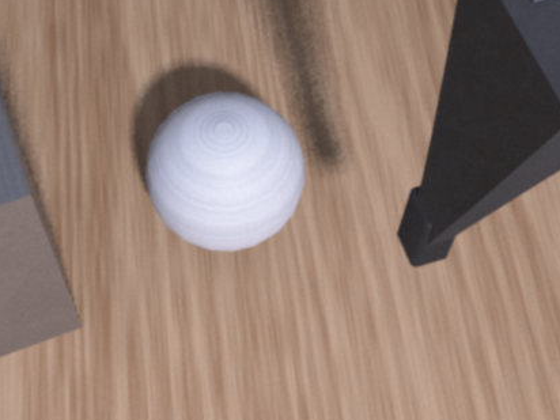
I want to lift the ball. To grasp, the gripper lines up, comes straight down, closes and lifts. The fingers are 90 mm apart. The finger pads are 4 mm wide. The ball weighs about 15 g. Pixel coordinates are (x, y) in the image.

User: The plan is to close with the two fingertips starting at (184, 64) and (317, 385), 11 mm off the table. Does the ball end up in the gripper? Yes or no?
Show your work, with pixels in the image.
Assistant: Way in: clear.
The fingers overlap it by 26 mm from their tips.
Width at the pads: 36 mm
Once gripped, the pads press on it head-on.
Weight: about 15 g
Center of mass: (225, 171), 2 mm horizontally from the middle of where it's gripped
The pads can hold that.
Answer: Yes
